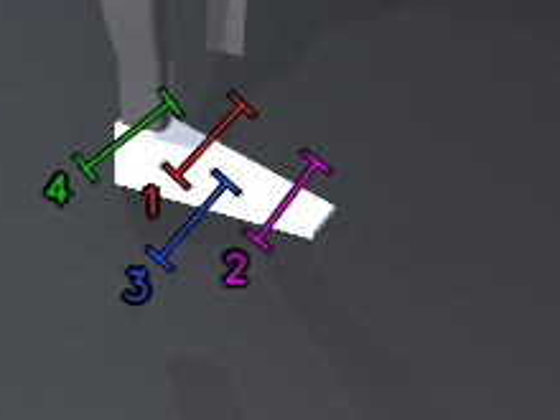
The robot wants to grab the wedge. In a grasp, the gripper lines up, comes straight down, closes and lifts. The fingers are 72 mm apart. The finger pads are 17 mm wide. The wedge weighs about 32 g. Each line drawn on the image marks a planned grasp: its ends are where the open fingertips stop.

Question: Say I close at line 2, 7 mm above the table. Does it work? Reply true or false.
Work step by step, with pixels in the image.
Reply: Open fingertips: [257, 240] and [316, 161]
Way in: clear.
The fingers overlap it by 3 mm from their tips.
Width at the pads: 23 mm
Once gripped, the pads press on it head-on.
Weight: about 32 g
Center of mass: [198, 170], 38 mm horizontally from the middle of where it's gripped
The pads can hold that.
Answer: true
